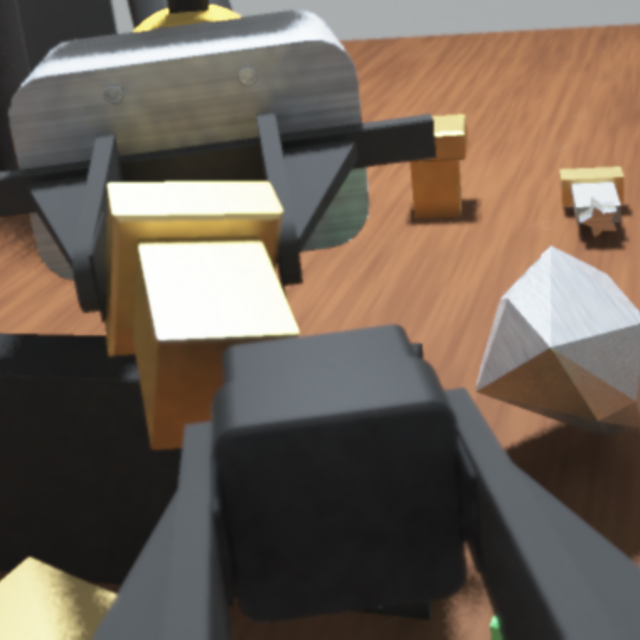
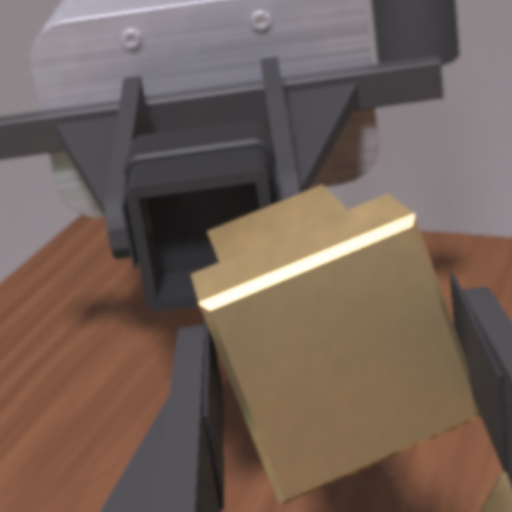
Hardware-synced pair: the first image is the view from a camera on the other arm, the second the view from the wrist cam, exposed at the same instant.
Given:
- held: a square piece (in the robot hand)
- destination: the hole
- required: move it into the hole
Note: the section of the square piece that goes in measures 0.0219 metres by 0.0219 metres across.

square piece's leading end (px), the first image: [223, 392]
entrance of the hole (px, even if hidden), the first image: [322, 415]
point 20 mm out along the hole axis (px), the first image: [308, 350]
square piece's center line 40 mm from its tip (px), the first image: [186, 260]
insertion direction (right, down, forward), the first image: [0.04, 0.33, -0.94]
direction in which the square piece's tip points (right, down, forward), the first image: [0.20, 0.46, -0.86]
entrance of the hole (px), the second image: [205, 243]
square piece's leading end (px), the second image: [286, 263]
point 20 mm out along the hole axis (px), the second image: [204, 298]
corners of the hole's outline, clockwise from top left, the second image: [138, 198], [256, 181], [271, 286], [157, 302]
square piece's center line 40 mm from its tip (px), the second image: [341, 351]
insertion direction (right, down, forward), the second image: [-0.03, -0.30, 0.95]
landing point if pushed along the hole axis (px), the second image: [281, 234]
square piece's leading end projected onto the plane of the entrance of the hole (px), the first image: [225, 431]

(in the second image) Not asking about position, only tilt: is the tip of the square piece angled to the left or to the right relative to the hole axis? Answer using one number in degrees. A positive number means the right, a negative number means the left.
-7

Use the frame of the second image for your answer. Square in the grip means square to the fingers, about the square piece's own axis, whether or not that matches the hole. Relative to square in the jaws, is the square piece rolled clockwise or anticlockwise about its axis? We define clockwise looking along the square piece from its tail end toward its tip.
anticlockwise

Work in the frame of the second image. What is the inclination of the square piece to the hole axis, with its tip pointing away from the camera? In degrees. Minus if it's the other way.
+11

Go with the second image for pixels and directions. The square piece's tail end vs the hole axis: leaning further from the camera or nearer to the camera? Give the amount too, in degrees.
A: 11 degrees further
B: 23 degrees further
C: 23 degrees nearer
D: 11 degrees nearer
D

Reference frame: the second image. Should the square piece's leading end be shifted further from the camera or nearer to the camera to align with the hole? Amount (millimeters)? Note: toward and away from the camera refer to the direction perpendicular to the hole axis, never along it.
further, 1 mm

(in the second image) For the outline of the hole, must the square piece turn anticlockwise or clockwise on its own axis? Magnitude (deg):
clockwise, 12 degrees

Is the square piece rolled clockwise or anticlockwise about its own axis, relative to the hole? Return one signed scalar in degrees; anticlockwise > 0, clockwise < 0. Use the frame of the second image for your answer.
+12

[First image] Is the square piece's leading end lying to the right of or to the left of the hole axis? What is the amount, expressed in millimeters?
left, 15 mm
